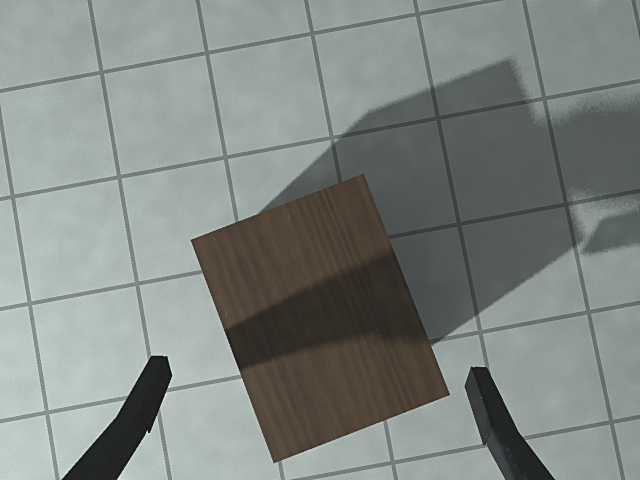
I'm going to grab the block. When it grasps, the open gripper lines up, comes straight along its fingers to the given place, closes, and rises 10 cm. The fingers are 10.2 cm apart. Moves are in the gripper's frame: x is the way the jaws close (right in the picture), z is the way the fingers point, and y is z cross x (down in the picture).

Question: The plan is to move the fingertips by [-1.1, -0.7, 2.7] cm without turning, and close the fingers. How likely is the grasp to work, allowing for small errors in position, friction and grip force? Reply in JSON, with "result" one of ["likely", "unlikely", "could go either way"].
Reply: {"result": "could go either way"}
